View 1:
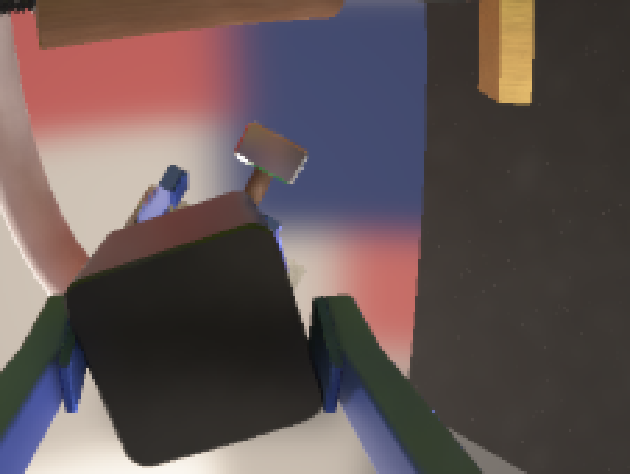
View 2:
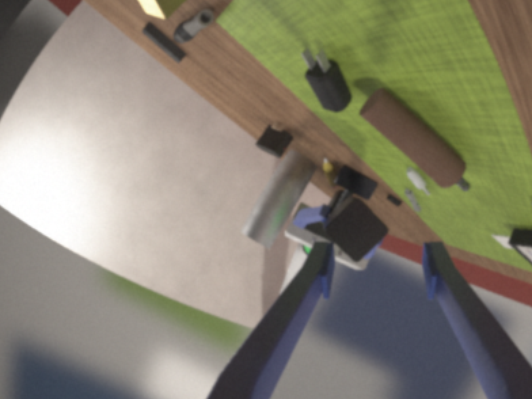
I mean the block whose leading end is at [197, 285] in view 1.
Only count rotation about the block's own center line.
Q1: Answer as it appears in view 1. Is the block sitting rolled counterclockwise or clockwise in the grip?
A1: counterclockwise
